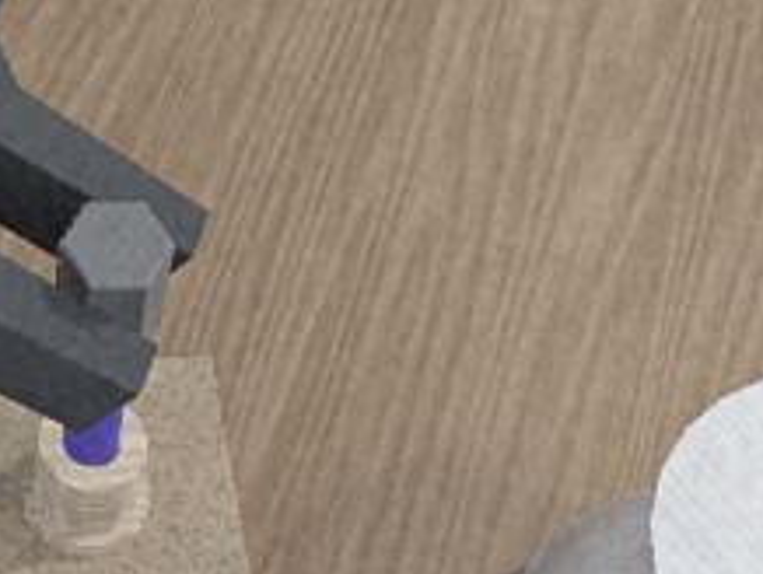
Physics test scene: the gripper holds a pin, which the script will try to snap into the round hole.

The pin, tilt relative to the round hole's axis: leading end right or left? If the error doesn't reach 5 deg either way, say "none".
none
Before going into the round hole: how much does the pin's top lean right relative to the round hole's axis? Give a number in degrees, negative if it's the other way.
0
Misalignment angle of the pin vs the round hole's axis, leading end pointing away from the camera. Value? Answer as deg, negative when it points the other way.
2
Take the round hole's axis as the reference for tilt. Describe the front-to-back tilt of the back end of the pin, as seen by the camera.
Leaning toward the camera
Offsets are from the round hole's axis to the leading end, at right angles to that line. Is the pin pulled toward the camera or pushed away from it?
pulled
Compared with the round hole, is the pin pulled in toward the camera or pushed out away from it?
Pulled in
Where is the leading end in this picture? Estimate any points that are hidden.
(90, 441)
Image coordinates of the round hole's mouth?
(92, 442)
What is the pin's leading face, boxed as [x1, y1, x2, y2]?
[62, 415, 118, 467]
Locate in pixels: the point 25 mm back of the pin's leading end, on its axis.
(98, 376)
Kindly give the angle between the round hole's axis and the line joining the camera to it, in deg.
27
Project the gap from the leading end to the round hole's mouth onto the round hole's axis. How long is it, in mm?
8 mm
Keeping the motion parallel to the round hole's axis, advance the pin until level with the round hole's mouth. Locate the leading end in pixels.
(87, 462)
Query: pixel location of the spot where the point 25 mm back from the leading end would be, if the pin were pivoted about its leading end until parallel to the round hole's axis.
(100, 370)
